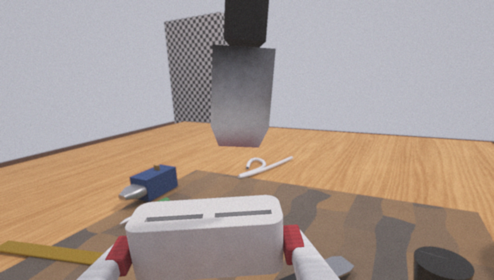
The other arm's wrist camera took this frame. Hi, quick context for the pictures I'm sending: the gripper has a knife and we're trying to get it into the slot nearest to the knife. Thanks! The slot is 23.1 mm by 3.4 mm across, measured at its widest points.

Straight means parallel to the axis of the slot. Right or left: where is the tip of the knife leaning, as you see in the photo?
left
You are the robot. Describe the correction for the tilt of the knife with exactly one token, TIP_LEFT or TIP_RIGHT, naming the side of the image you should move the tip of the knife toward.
TIP_RIGHT
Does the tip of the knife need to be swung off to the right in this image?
Yes.
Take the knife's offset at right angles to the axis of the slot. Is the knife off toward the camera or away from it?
away
